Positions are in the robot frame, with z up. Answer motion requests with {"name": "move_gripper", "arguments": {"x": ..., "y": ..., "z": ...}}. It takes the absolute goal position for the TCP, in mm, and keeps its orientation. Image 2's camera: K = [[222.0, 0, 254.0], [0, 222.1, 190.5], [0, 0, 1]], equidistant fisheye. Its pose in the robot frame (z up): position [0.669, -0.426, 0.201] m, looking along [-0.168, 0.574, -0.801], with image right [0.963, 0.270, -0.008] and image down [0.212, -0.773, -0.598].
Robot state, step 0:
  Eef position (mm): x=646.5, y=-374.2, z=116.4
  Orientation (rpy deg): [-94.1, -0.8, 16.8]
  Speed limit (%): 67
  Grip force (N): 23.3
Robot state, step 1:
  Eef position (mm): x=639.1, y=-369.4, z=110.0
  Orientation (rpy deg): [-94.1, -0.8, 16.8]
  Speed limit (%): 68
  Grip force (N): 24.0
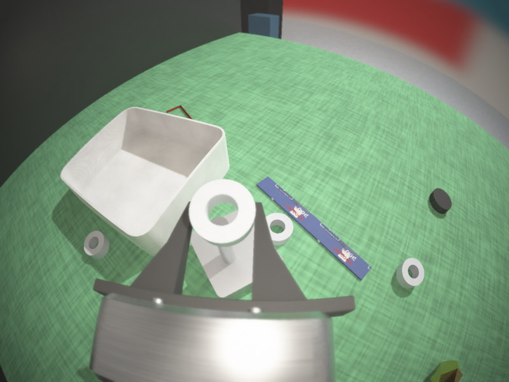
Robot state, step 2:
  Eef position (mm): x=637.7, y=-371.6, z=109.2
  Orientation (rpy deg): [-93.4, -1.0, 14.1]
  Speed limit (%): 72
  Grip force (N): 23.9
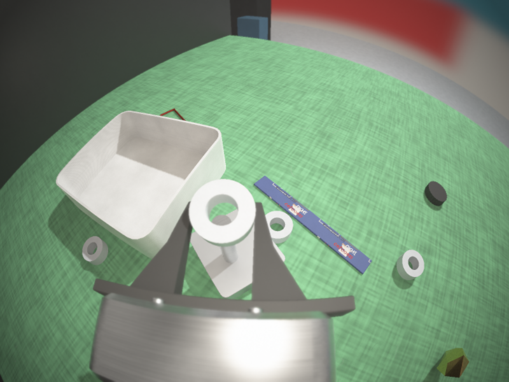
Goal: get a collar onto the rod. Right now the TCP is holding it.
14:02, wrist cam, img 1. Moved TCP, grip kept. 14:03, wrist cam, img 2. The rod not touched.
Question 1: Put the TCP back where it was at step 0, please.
{"name": "move_gripper", "arguments": {"x": 646.5, "y": -374.2, "z": 116.4}}
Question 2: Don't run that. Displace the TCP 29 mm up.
{"name": "move_gripper", "arguments": {"x": 637.7, "y": -371.6, "z": 138.2}}
